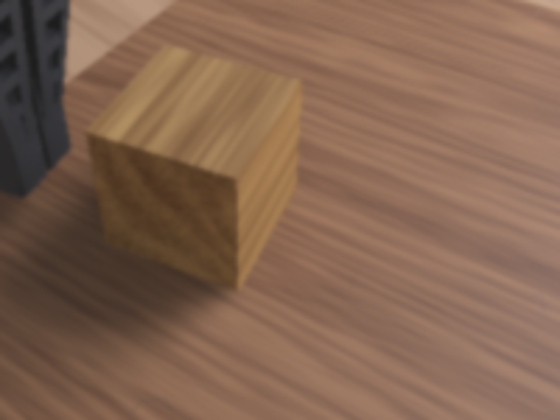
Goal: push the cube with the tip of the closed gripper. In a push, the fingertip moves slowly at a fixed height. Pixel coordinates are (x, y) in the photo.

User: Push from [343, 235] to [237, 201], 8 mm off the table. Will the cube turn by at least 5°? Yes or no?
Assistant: No
